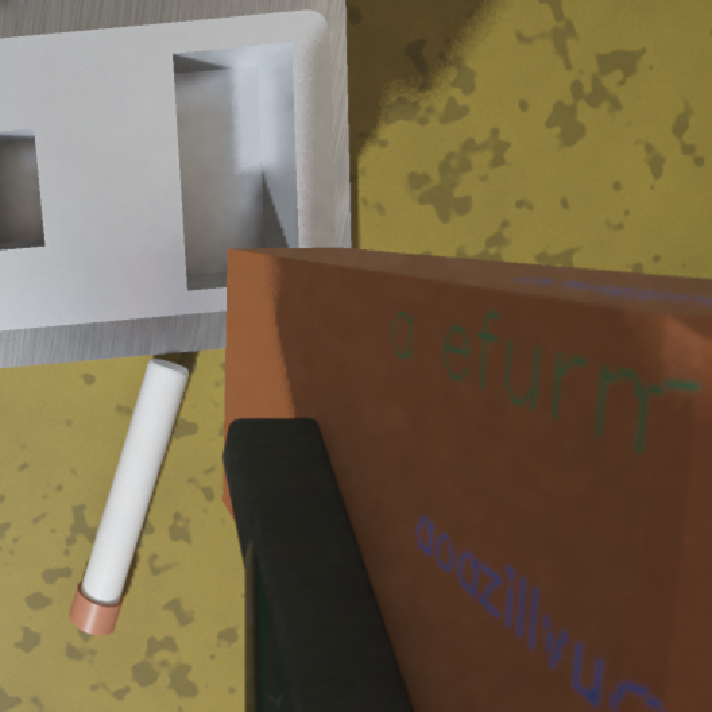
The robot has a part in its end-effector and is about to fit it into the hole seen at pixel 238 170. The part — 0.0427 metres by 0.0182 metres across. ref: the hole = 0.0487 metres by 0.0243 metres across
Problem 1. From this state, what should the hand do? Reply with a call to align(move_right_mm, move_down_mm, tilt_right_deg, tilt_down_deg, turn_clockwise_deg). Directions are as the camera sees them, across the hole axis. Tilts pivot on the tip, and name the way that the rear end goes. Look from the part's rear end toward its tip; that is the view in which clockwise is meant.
align(0.5, -35.0, 0, 2, -5)
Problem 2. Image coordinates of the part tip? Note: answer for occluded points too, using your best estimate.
[278, 376]
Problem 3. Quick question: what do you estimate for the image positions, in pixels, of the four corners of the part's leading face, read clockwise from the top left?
[231, 254], [331, 253], [322, 492], [227, 493]
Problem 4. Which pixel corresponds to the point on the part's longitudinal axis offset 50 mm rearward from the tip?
[423, 479]
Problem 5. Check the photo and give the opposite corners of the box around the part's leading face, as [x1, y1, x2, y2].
[227, 253, 331, 493]
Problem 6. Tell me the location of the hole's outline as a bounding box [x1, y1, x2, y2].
[172, 42, 300, 290]
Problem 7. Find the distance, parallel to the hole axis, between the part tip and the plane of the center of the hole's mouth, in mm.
Unclear from nearly end-on: roughly 30 to 47 mm. A look from the side would help.
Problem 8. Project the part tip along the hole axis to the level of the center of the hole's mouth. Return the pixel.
[229, 334]
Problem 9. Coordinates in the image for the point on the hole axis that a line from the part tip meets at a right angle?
[291, 161]
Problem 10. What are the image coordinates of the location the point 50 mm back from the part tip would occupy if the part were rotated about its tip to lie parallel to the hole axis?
[420, 497]
